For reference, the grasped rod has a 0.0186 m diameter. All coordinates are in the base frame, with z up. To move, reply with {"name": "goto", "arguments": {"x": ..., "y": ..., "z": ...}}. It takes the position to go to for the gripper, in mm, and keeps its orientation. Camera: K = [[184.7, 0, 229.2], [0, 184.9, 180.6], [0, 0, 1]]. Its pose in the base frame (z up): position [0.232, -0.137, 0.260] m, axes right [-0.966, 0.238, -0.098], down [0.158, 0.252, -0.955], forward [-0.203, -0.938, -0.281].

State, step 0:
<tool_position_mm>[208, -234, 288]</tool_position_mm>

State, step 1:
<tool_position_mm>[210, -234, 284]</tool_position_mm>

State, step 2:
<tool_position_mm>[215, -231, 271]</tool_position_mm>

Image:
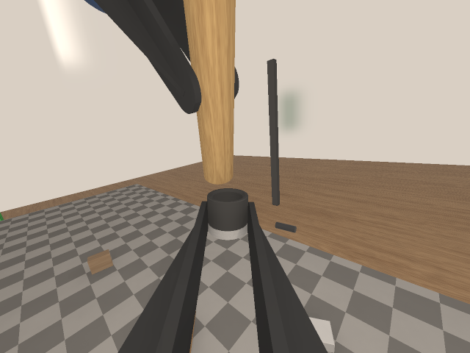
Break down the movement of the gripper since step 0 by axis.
[7, 3, -17]
